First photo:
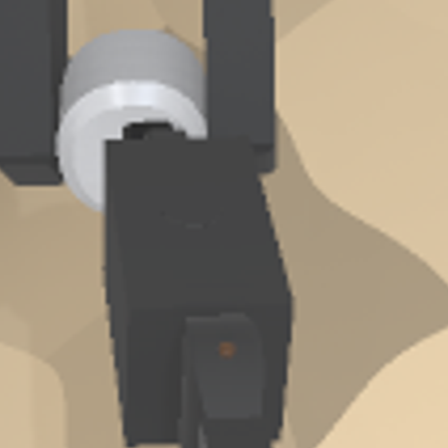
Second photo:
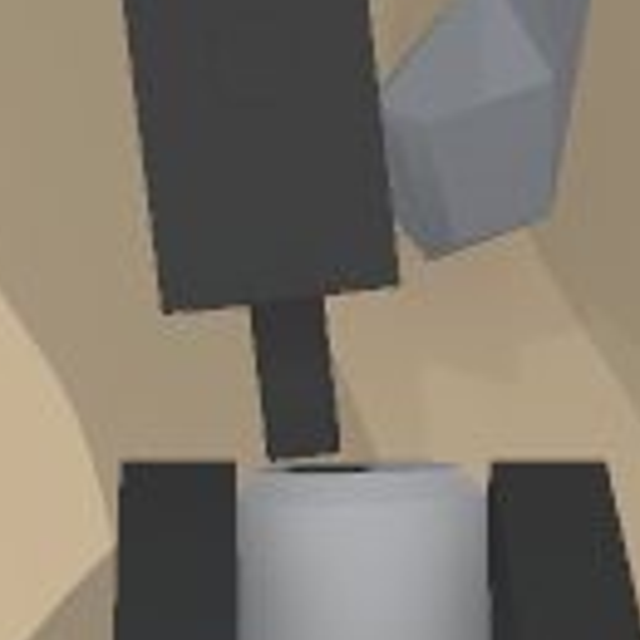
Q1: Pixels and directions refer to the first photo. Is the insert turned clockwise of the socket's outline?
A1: Yes.
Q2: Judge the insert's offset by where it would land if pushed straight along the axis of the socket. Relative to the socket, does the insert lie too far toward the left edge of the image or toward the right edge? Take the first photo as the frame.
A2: It lies too far toward the right edge.
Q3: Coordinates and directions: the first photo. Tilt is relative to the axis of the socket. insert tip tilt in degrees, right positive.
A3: -5.3
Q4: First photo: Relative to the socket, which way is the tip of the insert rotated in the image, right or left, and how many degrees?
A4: Left, 5.3 degrees
